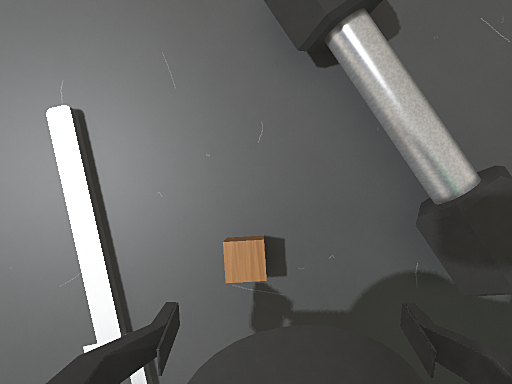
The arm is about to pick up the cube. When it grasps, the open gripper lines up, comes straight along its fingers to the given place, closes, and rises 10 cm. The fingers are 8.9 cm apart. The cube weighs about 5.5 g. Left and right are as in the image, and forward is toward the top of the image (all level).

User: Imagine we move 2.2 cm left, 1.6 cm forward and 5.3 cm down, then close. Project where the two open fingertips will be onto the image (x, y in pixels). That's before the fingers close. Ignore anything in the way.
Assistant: (160, 254) and (324, 254)

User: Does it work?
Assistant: Yes.

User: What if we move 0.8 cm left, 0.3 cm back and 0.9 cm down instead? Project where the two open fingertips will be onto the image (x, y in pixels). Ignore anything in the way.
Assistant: (166, 314) and (375, 315)

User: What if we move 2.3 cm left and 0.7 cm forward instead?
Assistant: (122, 296) and (342, 296)

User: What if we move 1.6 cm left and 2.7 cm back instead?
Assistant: (139, 381) and (360, 382)

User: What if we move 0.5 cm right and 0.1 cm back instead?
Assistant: (192, 316) and (414, 317)

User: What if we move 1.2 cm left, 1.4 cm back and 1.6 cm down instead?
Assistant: (160, 333) and (360, 334)

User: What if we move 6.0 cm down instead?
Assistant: (203, 281) and (363, 281)
